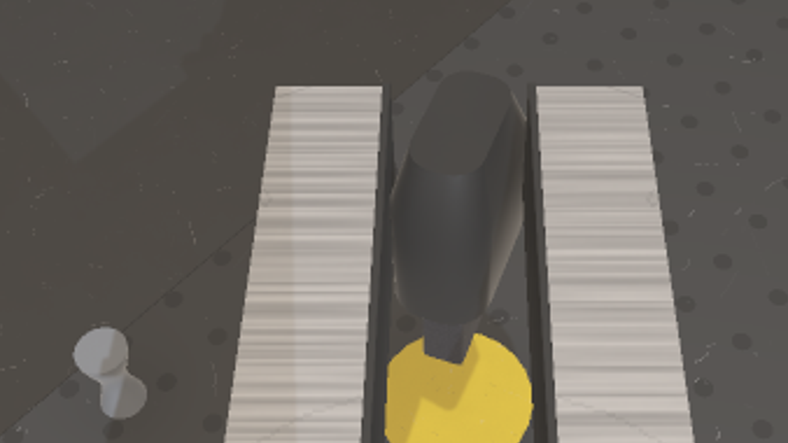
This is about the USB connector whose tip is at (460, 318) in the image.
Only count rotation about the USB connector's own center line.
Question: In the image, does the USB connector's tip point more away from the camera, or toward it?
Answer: away
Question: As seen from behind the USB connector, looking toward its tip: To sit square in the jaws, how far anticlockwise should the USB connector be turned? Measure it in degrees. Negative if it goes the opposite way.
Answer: 19
